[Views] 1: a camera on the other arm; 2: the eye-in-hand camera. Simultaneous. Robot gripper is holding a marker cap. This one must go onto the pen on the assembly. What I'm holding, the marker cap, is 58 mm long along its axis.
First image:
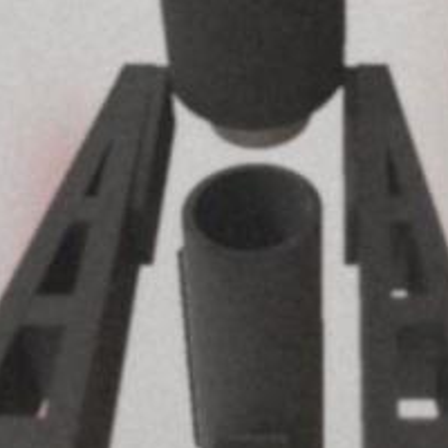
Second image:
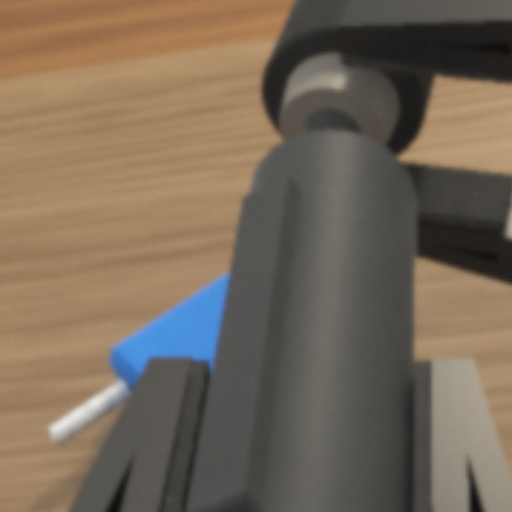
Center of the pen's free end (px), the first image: [261, 136]
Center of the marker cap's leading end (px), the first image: [252, 207]
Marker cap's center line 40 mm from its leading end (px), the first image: [260, 400]
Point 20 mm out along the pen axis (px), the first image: [267, 231]
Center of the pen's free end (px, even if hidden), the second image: [324, 154]
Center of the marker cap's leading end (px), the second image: [332, 196]
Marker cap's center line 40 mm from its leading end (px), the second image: [310, 442]
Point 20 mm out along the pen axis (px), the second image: [291, 251]
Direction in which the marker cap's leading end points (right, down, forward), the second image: [-0.02, -0.61, 0.79]
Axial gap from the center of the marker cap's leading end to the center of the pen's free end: 11 mm
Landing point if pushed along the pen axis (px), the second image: [348, 146]
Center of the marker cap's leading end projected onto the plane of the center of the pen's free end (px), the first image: [248, 154]
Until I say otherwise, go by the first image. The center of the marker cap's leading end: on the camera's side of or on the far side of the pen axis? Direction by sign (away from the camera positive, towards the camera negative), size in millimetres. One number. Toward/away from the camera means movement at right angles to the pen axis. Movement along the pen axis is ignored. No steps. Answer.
-3
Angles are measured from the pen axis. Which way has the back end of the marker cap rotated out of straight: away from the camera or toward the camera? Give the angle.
Toward the camera, 8°
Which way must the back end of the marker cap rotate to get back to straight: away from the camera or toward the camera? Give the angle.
Away from the camera, 8°
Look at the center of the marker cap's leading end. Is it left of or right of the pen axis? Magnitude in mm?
Left, 2 mm
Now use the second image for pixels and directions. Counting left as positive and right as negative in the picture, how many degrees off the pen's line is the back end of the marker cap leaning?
-7°
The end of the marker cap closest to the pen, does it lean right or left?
It leans left.
